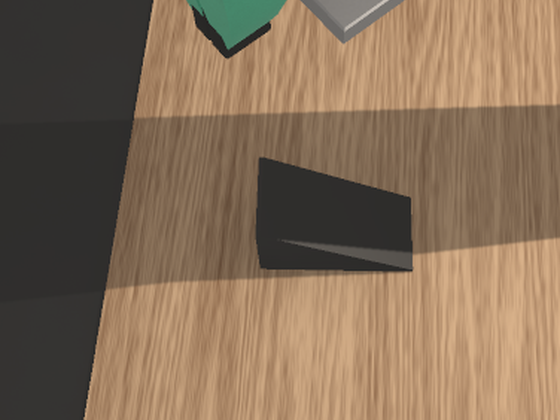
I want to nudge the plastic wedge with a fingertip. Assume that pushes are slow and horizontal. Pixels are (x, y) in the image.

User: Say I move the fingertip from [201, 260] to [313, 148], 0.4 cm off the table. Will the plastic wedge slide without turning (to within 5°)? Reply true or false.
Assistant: false
